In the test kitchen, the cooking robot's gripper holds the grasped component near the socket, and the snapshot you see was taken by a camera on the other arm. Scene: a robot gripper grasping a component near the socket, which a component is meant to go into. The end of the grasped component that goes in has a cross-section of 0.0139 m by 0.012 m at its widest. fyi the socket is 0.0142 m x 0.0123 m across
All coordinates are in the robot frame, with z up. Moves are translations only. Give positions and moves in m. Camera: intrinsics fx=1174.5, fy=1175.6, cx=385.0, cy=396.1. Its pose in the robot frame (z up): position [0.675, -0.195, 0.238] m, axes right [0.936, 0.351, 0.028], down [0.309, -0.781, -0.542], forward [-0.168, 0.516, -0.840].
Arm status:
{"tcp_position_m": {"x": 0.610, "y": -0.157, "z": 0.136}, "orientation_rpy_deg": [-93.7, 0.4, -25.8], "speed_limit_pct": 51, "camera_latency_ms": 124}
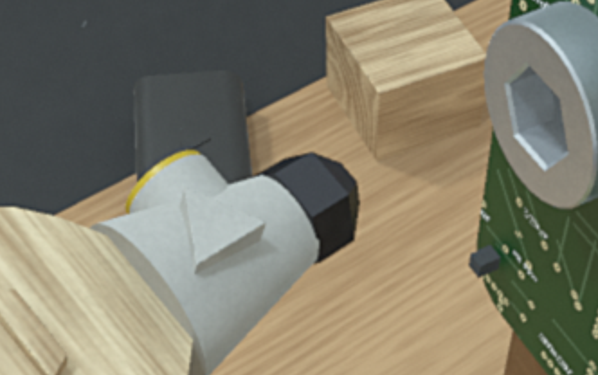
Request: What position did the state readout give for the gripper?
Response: {"x": 0.610, "y": -0.157, "z": 0.136}
